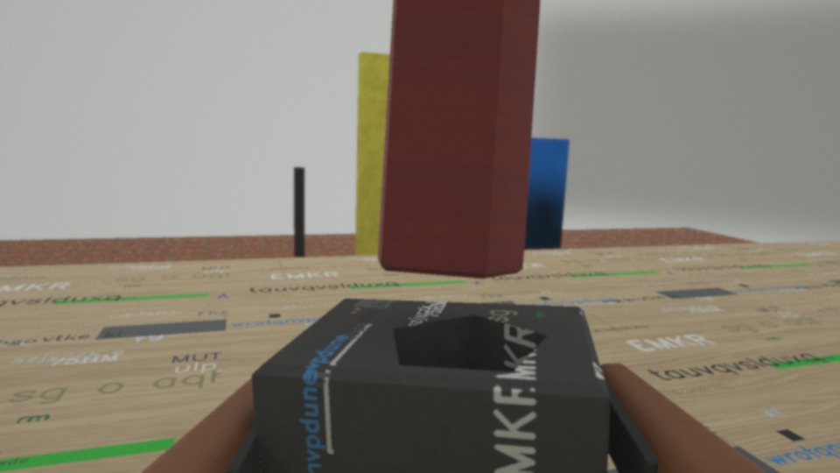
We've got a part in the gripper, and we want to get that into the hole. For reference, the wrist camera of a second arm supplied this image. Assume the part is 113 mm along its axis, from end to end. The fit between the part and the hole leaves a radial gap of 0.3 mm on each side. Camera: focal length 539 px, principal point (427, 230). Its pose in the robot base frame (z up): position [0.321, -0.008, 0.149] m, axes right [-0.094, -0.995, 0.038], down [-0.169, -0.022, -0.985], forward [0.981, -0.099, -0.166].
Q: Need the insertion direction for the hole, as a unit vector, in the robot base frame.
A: [-0.02, -0.06, -1.00]
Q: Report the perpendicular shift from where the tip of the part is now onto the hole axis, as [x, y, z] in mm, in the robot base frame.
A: [-5.6, -2.9, 0.3]
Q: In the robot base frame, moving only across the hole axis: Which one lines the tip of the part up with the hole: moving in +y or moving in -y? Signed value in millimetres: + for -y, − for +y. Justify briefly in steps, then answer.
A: Move right ≈ 3.7 mm, along [-0.14, -0.99, 0.06]
Move away from the camera ≈ -5.1 mm, along [0.99, -0.14, -0.01]
y: 3.7 × -0.99 + -5.1 × -0.14 = -2.9 mm
So: +2.9
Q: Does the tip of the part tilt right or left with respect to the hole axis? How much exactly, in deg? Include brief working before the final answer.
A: Tip at (444, 269)
30 mm back along its center line: (454, 109)
If it were straight, that would be at (441, 106)
The difference has a component of 12.6 px right
At about 5.46 px/mm, that's 12.6 / 5.46 = 2.3 mm
Its back end leans asin(2.3 / 30) = 4° that way, so its tip points left
So: Left, 4°
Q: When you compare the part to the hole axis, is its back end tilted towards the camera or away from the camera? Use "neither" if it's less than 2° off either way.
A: Away
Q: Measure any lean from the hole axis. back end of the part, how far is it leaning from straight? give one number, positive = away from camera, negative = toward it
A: +8°
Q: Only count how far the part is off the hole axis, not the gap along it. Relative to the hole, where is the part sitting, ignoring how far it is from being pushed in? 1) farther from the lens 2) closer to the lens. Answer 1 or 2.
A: 1
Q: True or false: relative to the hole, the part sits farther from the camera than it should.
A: True
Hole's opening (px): (465, 340)
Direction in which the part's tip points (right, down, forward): [-0.06, 1.00, 0.02]
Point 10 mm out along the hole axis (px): (464, 287)
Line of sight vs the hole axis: 70°
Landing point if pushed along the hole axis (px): (445, 331)
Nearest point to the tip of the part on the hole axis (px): (464, 275)
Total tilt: 9°
